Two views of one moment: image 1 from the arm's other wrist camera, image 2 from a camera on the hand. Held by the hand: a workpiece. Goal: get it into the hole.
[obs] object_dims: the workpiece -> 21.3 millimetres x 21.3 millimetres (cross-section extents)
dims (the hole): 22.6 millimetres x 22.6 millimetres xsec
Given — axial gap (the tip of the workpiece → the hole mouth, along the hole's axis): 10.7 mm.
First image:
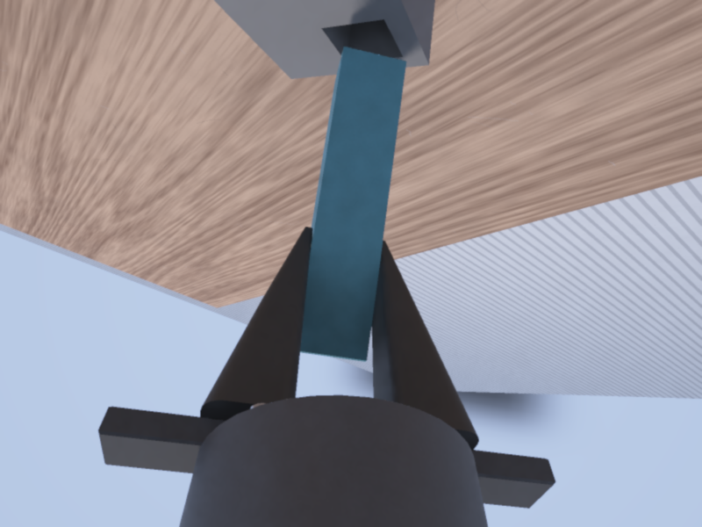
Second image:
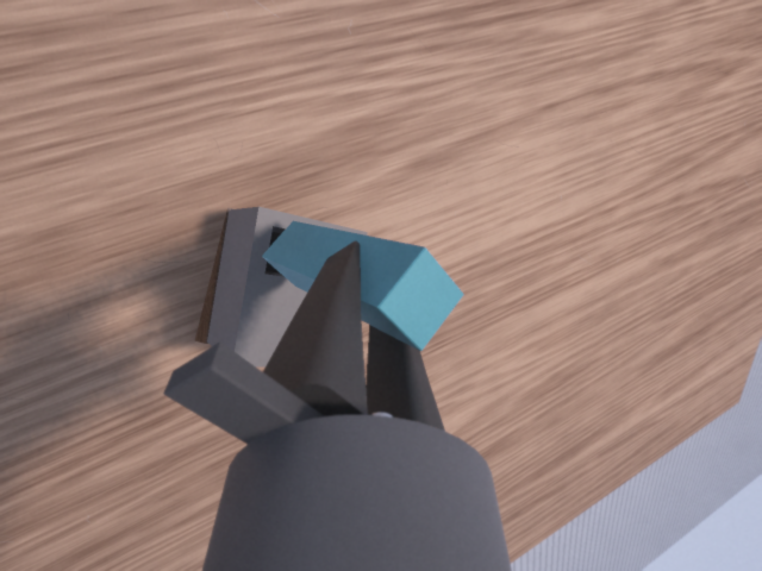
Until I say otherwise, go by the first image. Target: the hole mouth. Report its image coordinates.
(363, 43)
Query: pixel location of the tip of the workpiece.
(369, 70)
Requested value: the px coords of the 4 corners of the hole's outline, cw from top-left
(321, 28), (384, 19), (403, 56), (346, 63)
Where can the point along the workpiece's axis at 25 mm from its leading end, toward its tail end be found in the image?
(359, 137)
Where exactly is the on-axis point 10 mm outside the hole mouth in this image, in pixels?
(360, 69)
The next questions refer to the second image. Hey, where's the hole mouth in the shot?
(291, 254)
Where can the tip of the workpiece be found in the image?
(293, 253)
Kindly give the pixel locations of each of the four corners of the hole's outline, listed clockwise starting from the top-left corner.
(272, 226), (316, 235), (308, 280), (264, 273)
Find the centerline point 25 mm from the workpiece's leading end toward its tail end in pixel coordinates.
(316, 261)
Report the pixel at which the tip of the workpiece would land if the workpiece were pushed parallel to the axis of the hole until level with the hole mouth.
(285, 252)
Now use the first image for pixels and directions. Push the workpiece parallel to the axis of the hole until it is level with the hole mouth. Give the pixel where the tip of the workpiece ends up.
(372, 42)
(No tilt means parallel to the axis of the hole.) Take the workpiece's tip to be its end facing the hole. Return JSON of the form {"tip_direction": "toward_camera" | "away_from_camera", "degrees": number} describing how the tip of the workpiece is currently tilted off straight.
{"tip_direction": "away_from_camera", "degrees": 4}
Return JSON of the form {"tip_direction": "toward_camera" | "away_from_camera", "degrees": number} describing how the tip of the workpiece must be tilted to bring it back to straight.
{"tip_direction": "toward_camera", "degrees": 4}
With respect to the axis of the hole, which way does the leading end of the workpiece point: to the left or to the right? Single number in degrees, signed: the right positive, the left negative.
2
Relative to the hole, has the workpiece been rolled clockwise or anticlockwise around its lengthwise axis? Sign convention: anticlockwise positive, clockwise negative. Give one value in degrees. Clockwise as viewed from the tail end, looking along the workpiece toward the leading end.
-31
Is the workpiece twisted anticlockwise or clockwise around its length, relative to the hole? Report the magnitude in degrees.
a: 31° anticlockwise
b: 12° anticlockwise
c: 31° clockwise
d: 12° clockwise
c
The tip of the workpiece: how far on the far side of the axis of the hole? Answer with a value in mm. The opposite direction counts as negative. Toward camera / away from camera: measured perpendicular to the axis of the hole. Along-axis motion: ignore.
-1.1
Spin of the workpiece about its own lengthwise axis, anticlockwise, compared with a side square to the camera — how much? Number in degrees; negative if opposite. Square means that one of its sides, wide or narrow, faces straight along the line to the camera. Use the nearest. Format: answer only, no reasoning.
-7
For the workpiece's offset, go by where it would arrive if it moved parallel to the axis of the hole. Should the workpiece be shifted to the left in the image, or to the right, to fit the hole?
It should be shifted to the left.
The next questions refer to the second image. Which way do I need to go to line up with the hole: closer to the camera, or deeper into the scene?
Deeper into the scene.
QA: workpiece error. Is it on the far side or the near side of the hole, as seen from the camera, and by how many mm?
Near side, 3.1 mm
